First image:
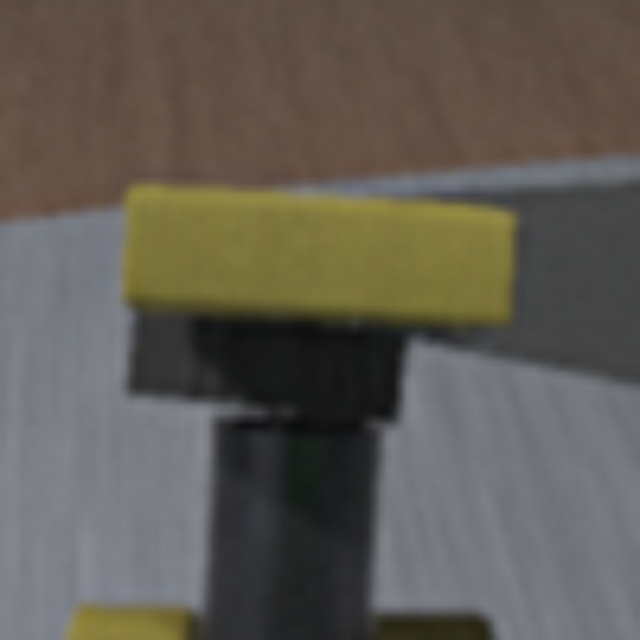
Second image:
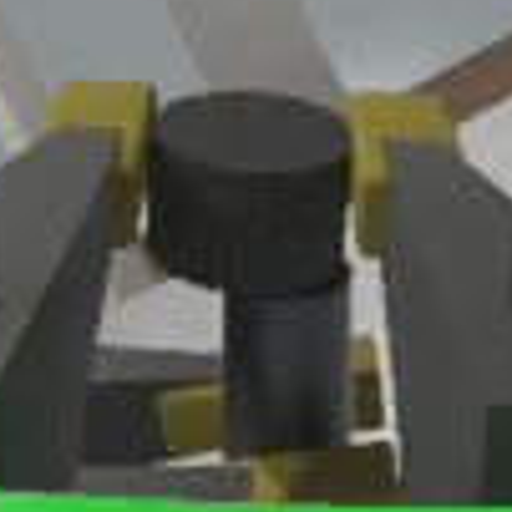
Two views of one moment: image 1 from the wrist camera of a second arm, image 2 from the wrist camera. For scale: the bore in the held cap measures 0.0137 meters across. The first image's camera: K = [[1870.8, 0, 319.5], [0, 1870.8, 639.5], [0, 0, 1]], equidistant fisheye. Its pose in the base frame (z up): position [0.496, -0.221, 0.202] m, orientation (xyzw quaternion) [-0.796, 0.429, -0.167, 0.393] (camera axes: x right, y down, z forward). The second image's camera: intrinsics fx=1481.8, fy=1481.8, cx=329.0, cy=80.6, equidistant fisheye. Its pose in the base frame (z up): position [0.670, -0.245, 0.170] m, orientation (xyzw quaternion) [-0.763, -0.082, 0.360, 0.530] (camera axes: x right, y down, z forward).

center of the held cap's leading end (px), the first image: x=261, y=409
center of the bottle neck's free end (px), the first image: x=299, y=421
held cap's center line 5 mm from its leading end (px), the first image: x=270, y=333
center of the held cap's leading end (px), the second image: x=244, y=246
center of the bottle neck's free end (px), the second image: x=287, y=268
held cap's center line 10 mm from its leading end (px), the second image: x=252, y=146
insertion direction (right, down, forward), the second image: [-0.01, 0.95, 0.32]
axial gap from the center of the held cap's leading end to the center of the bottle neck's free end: 1.0 mm
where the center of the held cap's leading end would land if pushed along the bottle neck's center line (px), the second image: x=244, y=256
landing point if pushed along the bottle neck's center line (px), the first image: x=261, y=424

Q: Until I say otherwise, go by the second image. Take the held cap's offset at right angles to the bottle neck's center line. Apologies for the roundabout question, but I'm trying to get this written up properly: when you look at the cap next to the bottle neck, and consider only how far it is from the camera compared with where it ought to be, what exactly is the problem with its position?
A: It's too far from the camera

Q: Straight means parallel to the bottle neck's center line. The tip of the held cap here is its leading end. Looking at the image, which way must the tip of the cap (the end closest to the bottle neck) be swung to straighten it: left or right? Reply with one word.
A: right

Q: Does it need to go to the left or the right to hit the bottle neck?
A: right

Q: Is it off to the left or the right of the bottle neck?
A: left

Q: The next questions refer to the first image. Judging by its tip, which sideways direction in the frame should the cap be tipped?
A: Right

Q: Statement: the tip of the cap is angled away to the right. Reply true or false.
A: false
